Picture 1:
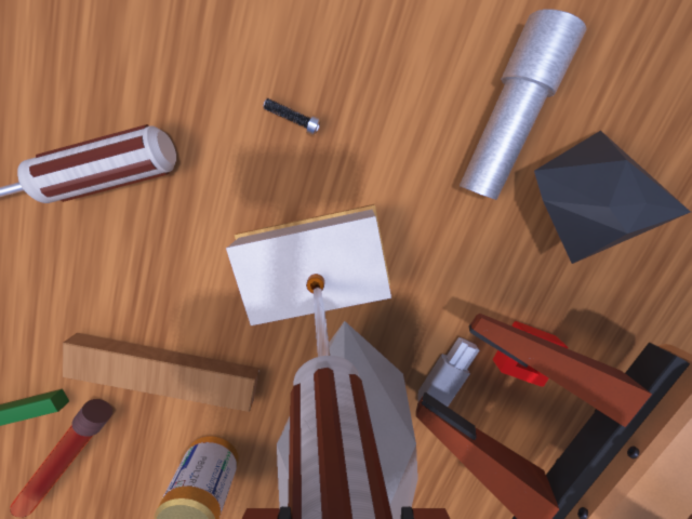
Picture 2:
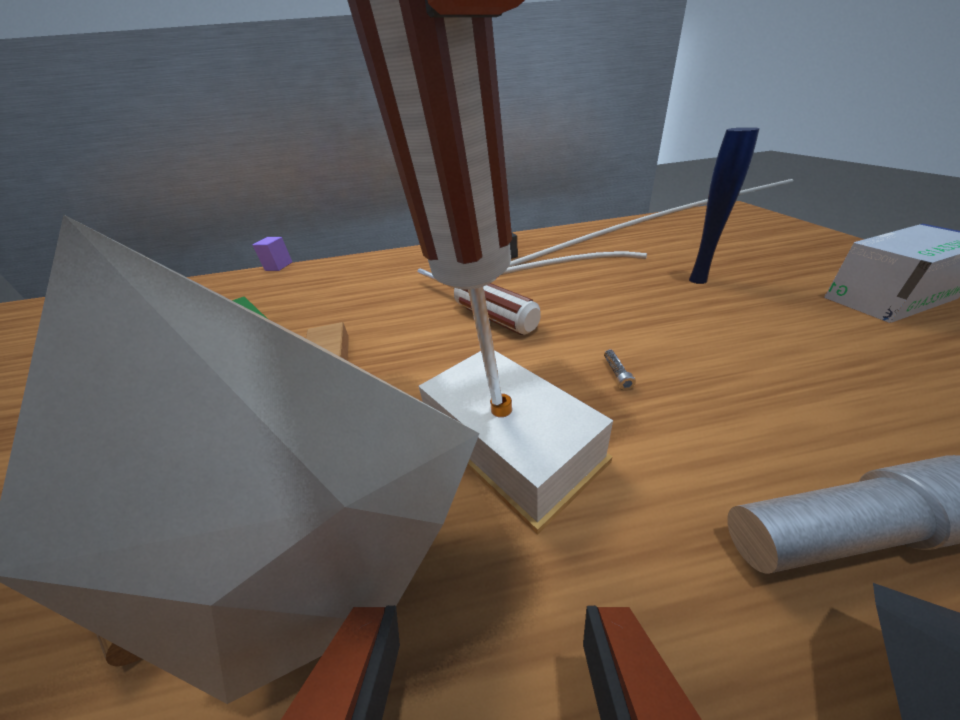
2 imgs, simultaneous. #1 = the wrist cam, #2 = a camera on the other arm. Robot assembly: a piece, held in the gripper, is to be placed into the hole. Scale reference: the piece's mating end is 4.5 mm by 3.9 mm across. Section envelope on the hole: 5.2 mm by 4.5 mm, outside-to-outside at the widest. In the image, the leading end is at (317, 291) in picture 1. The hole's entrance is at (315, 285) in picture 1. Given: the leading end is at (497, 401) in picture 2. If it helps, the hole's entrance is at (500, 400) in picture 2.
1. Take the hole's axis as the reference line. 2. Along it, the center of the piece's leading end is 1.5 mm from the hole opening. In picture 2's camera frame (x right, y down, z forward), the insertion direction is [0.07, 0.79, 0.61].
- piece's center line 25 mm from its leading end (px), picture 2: (488, 357)
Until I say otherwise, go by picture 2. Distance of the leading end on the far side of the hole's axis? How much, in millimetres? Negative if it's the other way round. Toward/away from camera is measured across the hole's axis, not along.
-2.0
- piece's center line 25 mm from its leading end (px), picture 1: (320, 320)
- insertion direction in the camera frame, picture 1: [0.00, -0.29, 0.96]
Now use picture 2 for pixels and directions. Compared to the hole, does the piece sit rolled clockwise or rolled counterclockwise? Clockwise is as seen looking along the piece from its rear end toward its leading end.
clockwise
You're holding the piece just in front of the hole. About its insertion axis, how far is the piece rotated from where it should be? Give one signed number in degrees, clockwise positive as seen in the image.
+12°
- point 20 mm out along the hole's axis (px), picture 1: (311, 302)
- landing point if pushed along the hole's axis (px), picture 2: (497, 403)
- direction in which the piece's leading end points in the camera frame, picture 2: [0.13, 0.67, 0.73]
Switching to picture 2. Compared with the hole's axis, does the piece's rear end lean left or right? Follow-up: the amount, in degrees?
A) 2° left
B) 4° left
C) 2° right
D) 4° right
B
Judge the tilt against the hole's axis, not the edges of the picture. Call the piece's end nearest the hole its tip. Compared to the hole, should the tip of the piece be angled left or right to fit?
Left.
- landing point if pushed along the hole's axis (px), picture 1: (317, 290)
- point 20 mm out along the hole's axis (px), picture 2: (497, 360)
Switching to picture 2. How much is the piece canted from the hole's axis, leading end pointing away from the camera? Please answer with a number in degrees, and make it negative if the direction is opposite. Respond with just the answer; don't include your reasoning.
9
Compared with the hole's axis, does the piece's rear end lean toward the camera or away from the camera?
toward
